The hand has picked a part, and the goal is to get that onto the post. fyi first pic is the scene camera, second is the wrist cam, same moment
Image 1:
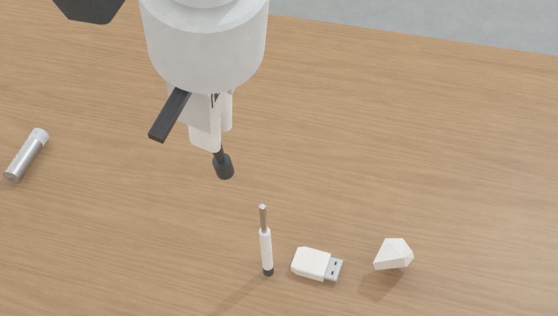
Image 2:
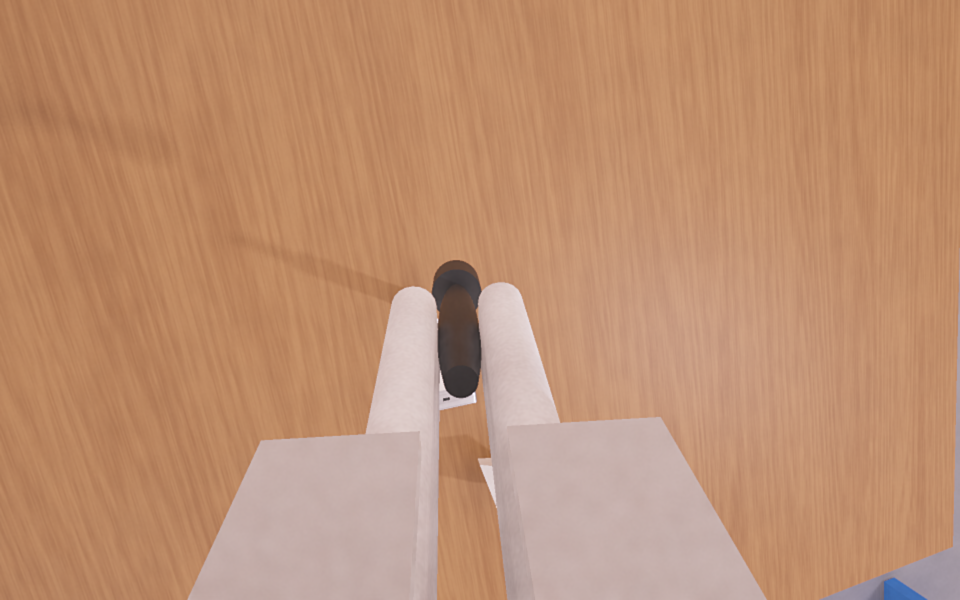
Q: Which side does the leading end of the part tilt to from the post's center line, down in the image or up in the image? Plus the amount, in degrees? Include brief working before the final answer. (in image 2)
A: Leading end at (456, 282)
50 mm back along its center line: (458, 324)
If it were straight, that would be at (506, 314)
The difference has a component of 8.3 px down in the image
At about 4.39 px/mm, that's 8.3 / 4.39 = 1.9 mm
Its back end leans asin(1.9 / 50) = 2° that way, so its leading end points up in the image
Final answer: 2° up
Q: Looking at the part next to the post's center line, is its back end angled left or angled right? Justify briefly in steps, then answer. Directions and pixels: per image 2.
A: Leading end at (456, 282)
50 mm back along its center line: (458, 324)
If it were straight, that would be at (506, 314)
The difference has a component of 46.8 px left
At about 4.33 px/mm, that's 46.8 / 4.33 = 10.8 mm
Its back end leans asin(10.8 / 50) = 12° that way, so its leading end points right
Final answer: left
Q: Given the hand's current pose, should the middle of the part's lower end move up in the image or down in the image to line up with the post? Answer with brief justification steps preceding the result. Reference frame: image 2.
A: Leading end at (456, 282), post at (445, 345)
Gap along the axis ≈ 30.8 mm
Pushed straight on, it lands at (436, 269)
Its miss has a component of 76.7 px up in the image
Scale that way ≈ 2.73 px/mm
Offset = 76.7 / 2.73 = 28.1 mm
Final answer: down
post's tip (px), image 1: (262, 205)
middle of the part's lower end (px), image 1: (225, 172)
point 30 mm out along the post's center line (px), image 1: (259, 181)
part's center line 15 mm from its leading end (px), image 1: (222, 162)
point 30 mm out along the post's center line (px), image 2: (465, 369)
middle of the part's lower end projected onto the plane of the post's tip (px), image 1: (229, 196)
